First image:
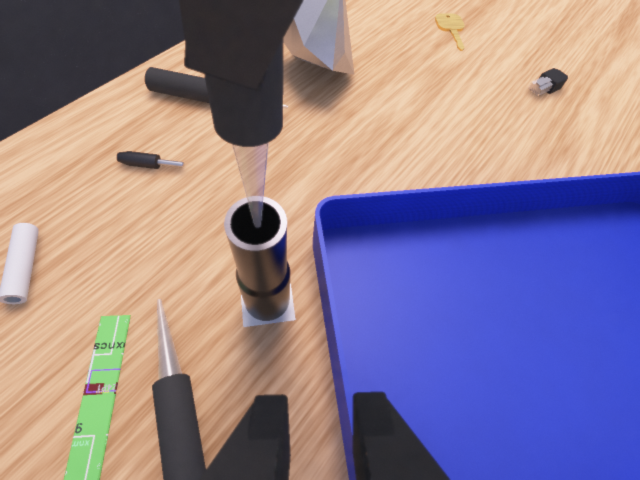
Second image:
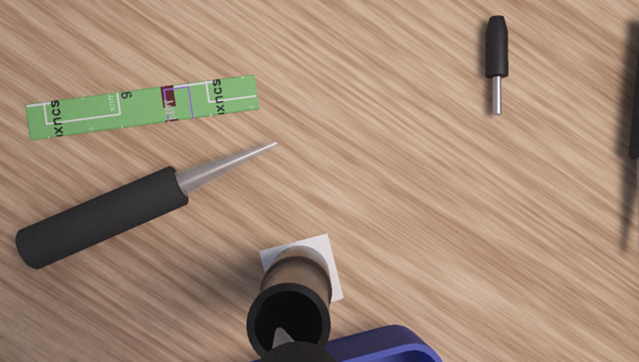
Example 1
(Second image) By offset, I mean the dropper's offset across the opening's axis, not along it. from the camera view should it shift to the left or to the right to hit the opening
to the right

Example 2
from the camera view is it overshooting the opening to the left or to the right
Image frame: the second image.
to the left

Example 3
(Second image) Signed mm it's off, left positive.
2.2 mm

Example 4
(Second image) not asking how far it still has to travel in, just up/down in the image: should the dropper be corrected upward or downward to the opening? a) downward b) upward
b

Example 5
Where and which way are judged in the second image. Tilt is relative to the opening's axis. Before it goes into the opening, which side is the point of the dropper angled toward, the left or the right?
It's angled toward the left.

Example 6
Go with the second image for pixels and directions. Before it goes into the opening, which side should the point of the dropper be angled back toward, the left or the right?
It should be angled back toward the right.

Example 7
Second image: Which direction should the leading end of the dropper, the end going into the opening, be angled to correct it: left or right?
right
